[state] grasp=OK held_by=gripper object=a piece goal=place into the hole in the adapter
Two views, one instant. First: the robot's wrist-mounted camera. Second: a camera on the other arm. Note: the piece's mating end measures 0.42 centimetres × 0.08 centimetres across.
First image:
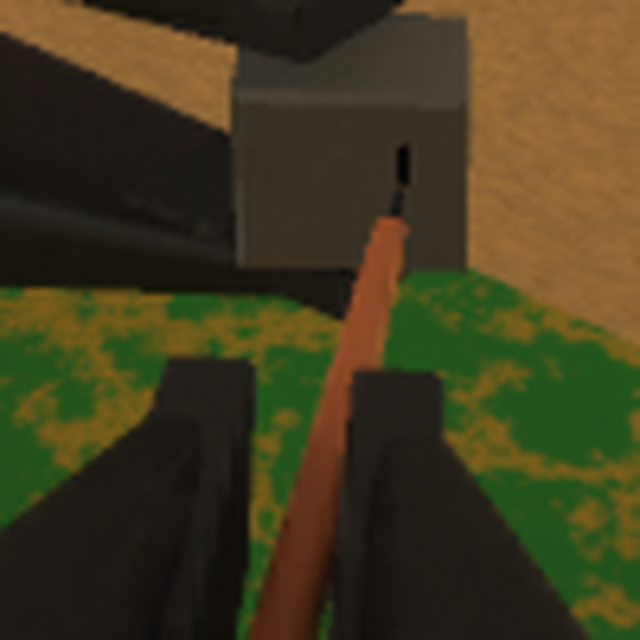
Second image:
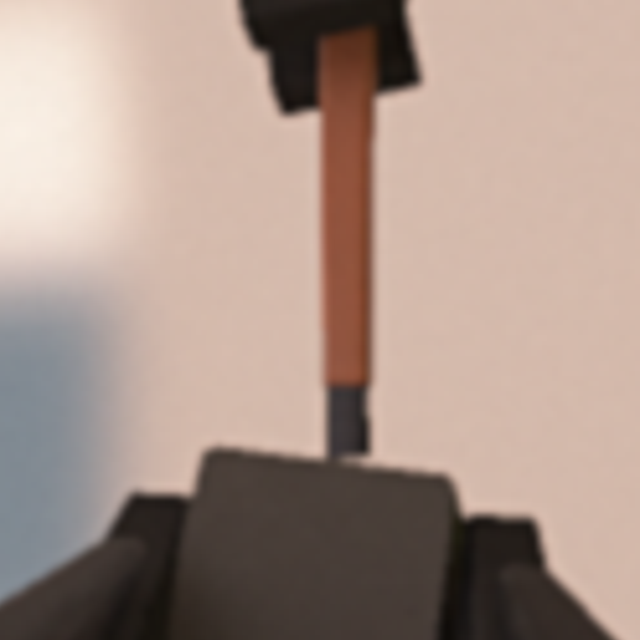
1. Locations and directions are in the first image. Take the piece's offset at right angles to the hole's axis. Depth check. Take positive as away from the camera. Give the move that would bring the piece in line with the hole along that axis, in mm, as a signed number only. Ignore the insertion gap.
-1
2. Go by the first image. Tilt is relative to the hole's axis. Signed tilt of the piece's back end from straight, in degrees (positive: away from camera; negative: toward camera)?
-9°
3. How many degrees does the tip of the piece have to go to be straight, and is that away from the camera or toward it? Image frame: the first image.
9°, toward the camera
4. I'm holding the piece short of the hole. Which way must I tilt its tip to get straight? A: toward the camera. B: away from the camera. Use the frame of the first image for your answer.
A
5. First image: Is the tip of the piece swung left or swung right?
It's swung right.
